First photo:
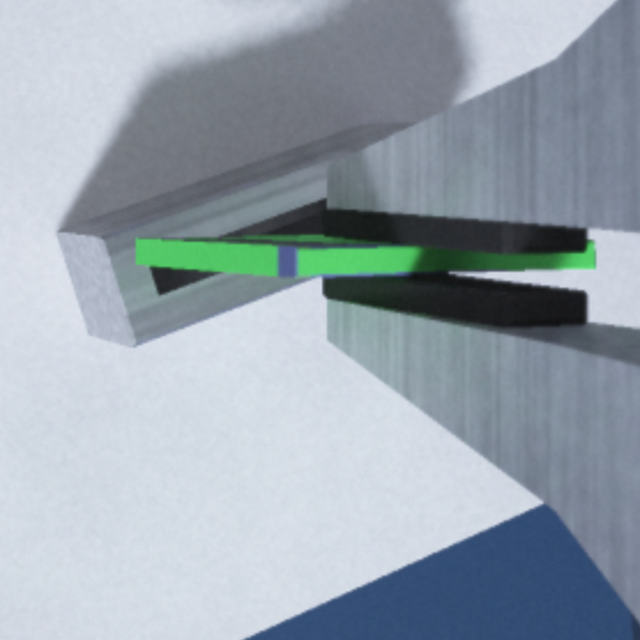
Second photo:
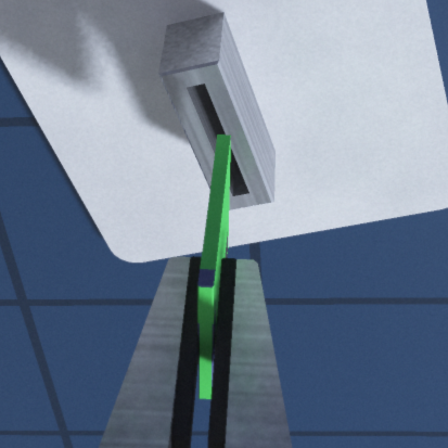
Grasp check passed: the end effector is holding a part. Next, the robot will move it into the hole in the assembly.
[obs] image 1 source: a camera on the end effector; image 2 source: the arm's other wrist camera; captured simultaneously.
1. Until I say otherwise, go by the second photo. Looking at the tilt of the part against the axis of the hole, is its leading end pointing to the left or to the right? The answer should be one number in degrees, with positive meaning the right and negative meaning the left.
1.3

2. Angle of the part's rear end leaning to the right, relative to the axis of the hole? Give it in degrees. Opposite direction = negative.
-1.3

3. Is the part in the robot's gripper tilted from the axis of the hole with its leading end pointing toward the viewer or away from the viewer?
away

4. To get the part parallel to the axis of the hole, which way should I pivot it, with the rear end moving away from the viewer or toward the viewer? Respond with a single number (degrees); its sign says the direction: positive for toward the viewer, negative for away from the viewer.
-2.4

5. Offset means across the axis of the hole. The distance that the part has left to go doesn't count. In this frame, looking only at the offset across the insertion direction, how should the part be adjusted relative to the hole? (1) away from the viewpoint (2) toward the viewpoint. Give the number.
2

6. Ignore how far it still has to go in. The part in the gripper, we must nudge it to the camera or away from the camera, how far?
To the camera, 3.9 mm.

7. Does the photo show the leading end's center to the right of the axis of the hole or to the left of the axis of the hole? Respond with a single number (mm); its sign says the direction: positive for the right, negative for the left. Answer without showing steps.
1.3

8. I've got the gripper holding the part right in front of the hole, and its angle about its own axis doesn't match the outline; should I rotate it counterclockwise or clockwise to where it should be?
Rotate it 18.1° counterclockwise.
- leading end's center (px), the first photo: [270, 248]
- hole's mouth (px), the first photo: [282, 231]
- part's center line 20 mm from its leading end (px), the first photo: [376, 254]
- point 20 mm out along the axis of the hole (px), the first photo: [374, 240]
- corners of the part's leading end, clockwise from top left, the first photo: [134, 238], [398, 233], [398, 257], [135, 264]
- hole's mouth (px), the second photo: [219, 142]
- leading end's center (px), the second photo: [223, 191]
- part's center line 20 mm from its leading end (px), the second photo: [212, 281]
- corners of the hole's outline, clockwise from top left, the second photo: [186, 87], [204, 83], [249, 193], [232, 196]
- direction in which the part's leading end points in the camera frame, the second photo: [0.05, -0.62, 0.78]
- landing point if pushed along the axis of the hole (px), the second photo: [225, 160]
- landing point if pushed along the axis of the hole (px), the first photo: [240, 244]

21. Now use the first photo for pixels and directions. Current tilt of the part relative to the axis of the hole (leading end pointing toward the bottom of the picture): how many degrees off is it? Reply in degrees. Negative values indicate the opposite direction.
1.4

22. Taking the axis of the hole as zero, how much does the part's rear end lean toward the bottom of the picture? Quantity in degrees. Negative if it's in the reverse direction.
-1.4

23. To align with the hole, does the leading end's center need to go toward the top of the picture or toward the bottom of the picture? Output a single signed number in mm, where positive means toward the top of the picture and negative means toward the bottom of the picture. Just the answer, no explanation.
1.5

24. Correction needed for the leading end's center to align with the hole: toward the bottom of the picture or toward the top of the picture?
up
